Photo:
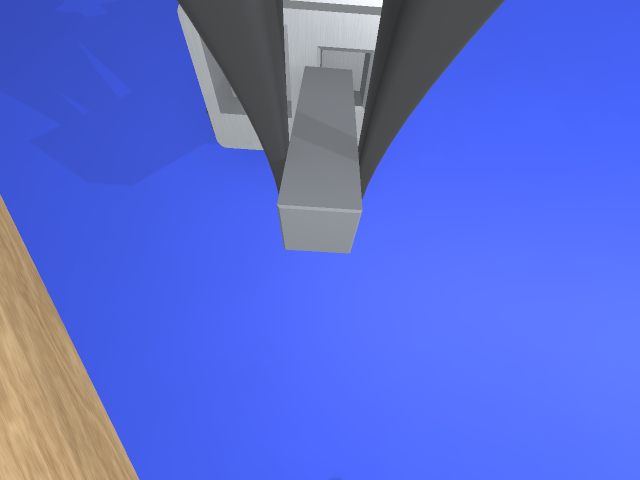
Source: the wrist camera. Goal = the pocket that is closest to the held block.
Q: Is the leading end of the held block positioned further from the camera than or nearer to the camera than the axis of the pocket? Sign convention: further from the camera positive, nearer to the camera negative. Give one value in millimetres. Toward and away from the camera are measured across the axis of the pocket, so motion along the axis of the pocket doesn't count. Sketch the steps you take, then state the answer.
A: Tip at (327, 92), pocket at (343, 81)
Gap along the axis ≈ 1.3 mm
Pushed straight in, it lands at (327, 91)
Its miss has a component of 10.1 px further from the camera
Scale that way ≈ 2.2 px/mm
Offset = 10.1 / 2.2 = 4.6 mm
Answer: 4.6
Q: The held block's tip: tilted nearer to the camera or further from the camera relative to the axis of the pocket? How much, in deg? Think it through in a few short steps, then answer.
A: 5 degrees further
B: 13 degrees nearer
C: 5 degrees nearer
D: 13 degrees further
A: If it were straight, the held block would be seen about 19° from end-on
It's seen about 24° from end-on
Its tail end leans 24 - 19 = 5° further from the camera, so its tip points nearer to the camera
Answer: C
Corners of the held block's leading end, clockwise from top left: (306, 66), (350, 70), (344, 113), (306, 111)
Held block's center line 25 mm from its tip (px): (325, 118)
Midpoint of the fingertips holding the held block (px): (320, 195)
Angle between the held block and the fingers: 90 degrees
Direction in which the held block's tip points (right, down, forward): [0.04, -0.82, 0.58]
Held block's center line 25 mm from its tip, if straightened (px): (325, 113)
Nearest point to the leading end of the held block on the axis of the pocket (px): (343, 82)
